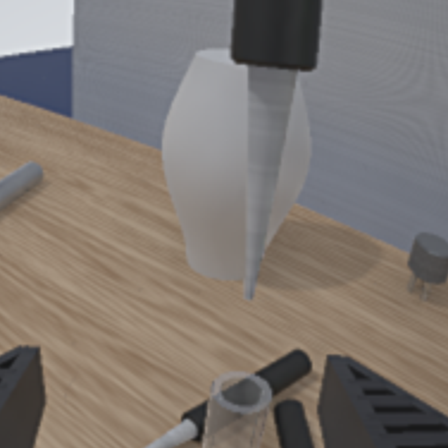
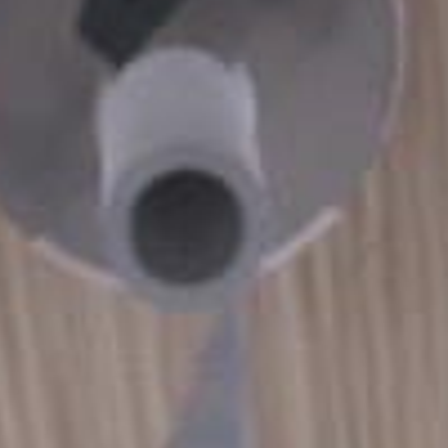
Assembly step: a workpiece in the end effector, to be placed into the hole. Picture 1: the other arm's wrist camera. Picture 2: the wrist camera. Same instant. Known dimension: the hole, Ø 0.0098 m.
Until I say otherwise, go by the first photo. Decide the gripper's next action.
Tilt the workpiece's back end 8 degrees toward the camera, pivoting on its tip. Move the workpiece 0.0019 m right and 0.0019 m away from the camera. Then push it straight in.
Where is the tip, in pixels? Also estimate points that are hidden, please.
(248, 298)
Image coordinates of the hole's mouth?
(241, 391)
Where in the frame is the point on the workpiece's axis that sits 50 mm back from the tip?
(275, 36)
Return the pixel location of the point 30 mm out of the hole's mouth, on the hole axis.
(261, 277)
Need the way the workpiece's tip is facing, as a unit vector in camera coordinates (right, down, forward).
[-0.06, 0.90, 0.44]
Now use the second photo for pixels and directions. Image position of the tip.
(229, 309)
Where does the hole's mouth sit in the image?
(185, 228)
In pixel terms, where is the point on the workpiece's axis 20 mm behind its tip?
(212, 418)
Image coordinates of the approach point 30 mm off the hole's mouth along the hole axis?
(194, 321)
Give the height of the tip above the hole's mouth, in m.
0.0260 m
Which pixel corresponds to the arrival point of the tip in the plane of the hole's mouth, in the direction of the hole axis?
(218, 230)
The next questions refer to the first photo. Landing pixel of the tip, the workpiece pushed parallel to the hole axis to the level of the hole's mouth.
(232, 395)
